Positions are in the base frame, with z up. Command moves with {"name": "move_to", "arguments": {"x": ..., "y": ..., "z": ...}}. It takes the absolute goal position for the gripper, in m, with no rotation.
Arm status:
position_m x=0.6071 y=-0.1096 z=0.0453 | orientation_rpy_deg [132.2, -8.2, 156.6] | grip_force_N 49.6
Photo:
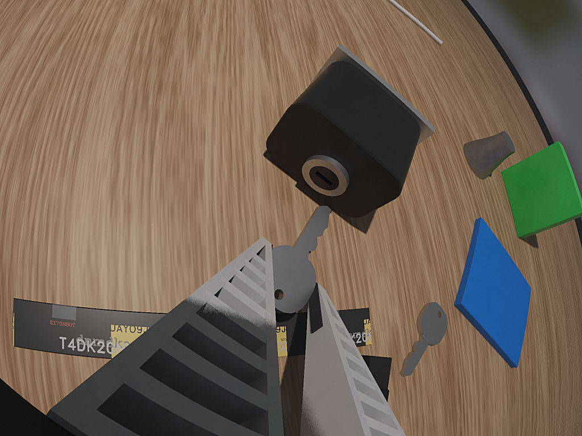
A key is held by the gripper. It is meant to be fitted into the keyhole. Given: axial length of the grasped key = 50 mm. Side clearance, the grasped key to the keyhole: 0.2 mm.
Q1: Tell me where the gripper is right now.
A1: x=0.6071 y=-0.1096 z=0.0453
